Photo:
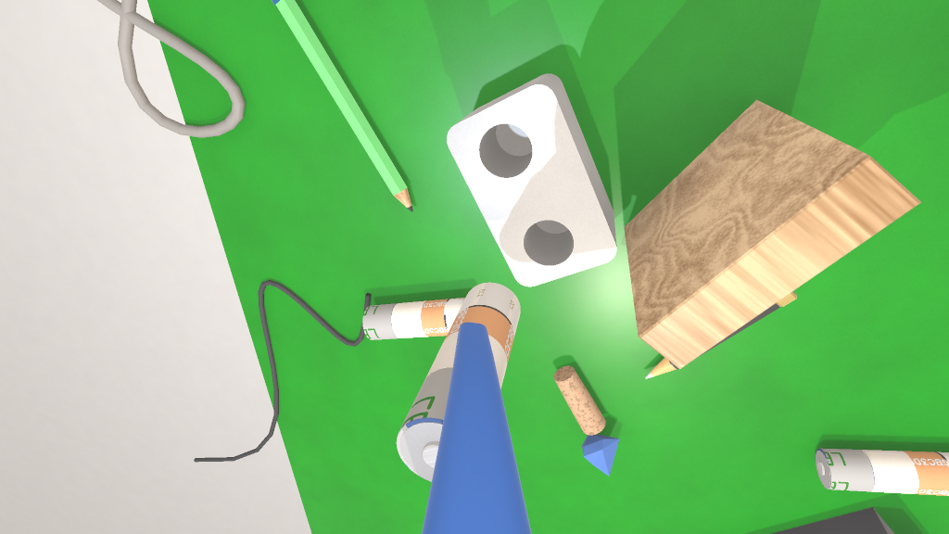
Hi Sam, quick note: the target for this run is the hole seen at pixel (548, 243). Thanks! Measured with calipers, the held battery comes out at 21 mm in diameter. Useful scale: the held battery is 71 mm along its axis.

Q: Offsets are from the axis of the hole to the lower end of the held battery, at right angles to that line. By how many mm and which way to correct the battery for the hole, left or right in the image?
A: 14 mm right
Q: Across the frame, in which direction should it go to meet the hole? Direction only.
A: right
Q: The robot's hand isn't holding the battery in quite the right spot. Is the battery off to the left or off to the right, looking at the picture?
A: It's off to the left.
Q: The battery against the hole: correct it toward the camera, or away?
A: toward the camera
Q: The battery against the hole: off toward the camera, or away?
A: away
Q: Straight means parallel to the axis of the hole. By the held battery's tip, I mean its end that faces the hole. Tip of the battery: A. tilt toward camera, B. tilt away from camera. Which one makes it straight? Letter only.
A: A
